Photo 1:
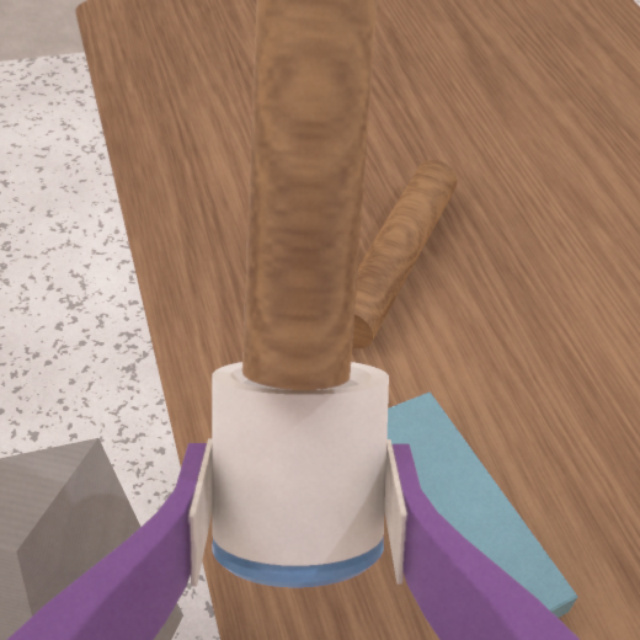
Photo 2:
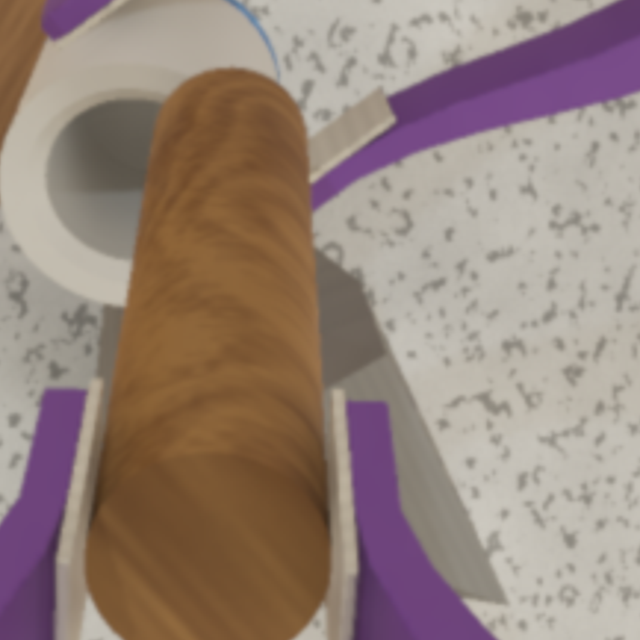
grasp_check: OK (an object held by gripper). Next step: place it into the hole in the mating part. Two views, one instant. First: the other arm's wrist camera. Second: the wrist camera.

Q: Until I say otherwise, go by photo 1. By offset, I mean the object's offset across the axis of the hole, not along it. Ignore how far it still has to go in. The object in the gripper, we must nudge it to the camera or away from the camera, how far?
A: Away from the camera, 13 mm.
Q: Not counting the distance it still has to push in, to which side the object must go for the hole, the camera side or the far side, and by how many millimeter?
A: To the far side, 13 mm.
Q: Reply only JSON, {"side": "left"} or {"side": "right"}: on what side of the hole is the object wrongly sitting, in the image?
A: {"side": "left"}
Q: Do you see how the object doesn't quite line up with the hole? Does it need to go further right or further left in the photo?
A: It needs to go further right.
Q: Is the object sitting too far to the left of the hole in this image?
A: Yes
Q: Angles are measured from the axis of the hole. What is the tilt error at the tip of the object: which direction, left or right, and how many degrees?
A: Left, 2°
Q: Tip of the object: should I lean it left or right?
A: Right.
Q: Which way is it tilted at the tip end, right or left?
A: left
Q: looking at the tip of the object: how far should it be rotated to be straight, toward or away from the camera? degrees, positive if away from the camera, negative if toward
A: -5°
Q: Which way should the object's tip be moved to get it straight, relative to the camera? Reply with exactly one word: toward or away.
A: toward
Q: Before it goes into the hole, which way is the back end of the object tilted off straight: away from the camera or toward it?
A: The back end is tilted 5° toward the camera.
